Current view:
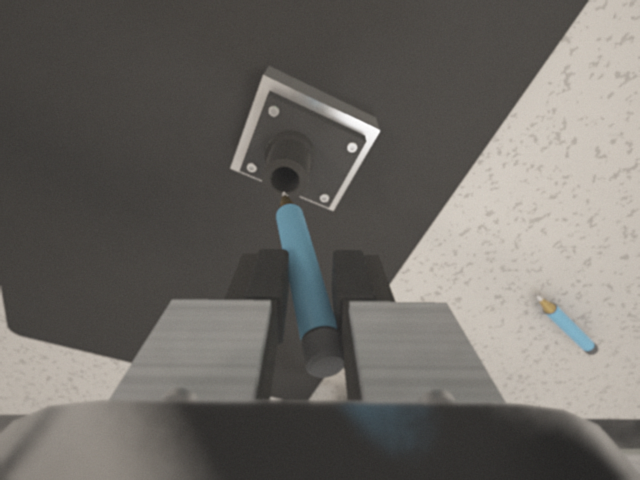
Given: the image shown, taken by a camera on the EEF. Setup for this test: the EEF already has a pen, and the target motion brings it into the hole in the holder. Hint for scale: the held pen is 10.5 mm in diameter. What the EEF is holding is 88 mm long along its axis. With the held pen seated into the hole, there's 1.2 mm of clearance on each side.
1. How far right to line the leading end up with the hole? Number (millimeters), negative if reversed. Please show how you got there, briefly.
Leading end at [283, 193], hole at [284, 180]
Gap along the axis ≈ 8.7 mm
Pushed straight in, it lands at [285, 183]
Its miss has a component of 1.7 px right
Scale that way ≈ 2.24 px/mm
Offset = 1.7 / 2.24 = 0.8 mm
=> -0.8

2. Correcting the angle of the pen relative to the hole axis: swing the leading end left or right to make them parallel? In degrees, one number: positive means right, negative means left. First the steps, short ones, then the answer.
Leading end at [283, 193]
50 mm back along its center line: [302, 268]
If it were straight, that would be at [267, 269]
The difference has a component of 34.1 px right
At about 3.09 px/mm, that's 34.1 / 3.09 = 11.0 mm
Its back end leans asin(11.0 / 50) = 13° that way, so its leading end points left
=> 13

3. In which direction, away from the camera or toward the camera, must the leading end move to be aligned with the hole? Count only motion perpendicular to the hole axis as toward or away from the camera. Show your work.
Leading end at [283, 193], hole at [284, 180]
Gap along the axis ≈ 8.7 mm
Pushed straight in, it lands at [285, 183]
Its miss has a component of 2.7 px away from the camera
Scale that way ≈ 1.97 px/mm
Offset = 2.7 / 1.97 = 1.4 mm
=> toward
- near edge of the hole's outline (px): [287, 167]
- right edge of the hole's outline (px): [298, 183]
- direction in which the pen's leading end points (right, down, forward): [-0.19, -0.58, 0.79]
